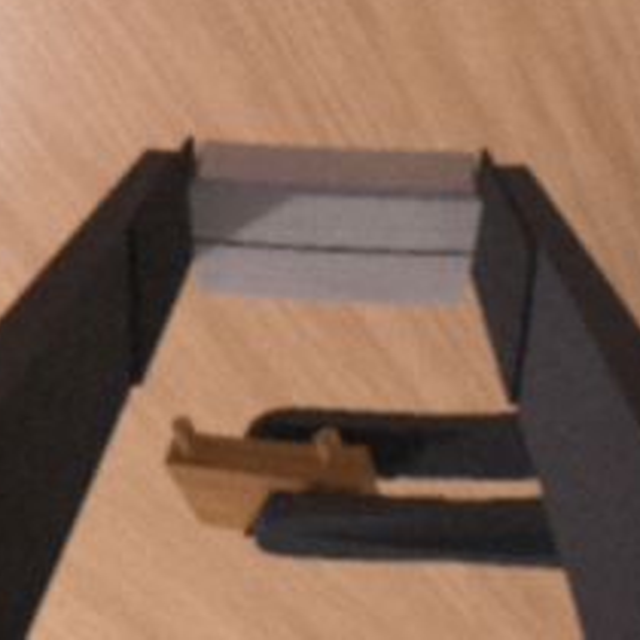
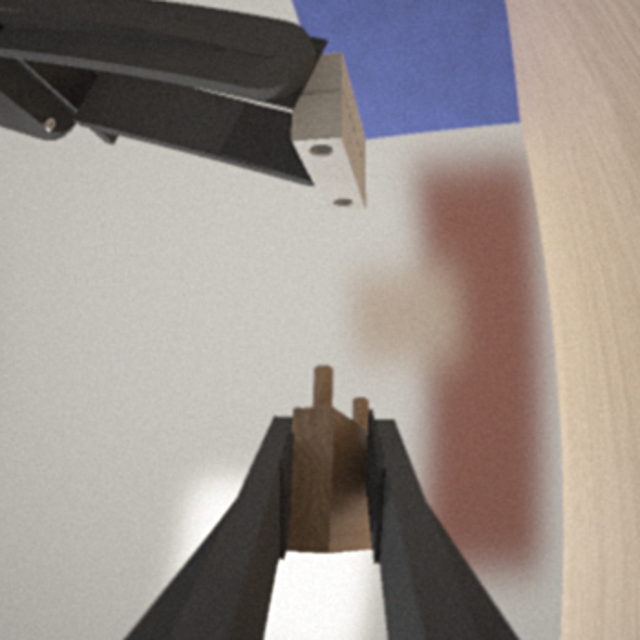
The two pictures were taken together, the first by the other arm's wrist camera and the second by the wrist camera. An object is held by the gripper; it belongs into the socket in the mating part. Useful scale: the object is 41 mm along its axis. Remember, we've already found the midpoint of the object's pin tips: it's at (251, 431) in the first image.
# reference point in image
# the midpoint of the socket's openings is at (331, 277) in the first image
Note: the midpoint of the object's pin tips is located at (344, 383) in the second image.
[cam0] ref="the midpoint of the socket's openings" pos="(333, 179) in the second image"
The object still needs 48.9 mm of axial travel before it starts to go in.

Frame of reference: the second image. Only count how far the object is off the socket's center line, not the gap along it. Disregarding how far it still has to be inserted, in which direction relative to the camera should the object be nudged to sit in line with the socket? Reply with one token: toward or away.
toward
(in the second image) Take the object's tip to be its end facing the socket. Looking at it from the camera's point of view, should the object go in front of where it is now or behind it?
front
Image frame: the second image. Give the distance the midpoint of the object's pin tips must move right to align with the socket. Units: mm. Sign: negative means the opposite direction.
-3.1
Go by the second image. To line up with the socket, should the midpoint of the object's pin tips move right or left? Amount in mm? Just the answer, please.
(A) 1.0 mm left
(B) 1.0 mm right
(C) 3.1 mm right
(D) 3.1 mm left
D
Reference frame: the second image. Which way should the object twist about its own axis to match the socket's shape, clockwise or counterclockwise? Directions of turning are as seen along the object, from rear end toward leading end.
clockwise
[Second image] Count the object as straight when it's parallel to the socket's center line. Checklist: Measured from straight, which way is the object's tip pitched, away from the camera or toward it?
The tip is pitched 12° away from the camera.
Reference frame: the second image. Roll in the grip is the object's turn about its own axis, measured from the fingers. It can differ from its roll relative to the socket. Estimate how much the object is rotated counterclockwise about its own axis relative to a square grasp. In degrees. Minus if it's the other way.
19
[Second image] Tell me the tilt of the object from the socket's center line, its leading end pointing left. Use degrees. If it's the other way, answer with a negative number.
-1
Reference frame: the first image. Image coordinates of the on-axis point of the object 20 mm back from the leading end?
(272, 478)
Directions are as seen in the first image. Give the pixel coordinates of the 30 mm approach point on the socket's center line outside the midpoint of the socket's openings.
(325, 384)
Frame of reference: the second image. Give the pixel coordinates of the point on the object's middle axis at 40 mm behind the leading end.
(339, 545)
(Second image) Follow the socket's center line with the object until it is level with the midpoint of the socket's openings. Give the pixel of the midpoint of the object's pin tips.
(345, 200)
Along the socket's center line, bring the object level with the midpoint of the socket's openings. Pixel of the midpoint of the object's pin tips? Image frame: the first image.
(244, 268)
